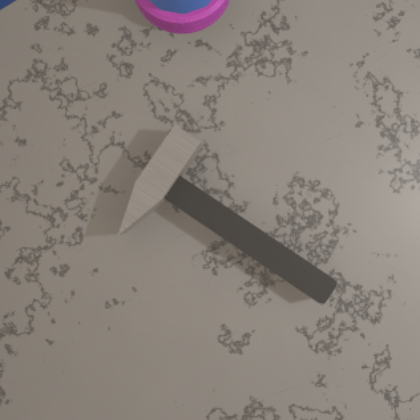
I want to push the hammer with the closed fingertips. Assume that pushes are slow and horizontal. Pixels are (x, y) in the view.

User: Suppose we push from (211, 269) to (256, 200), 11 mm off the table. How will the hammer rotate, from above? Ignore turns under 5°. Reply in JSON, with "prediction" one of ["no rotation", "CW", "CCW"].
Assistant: {"prediction": "CCW"}
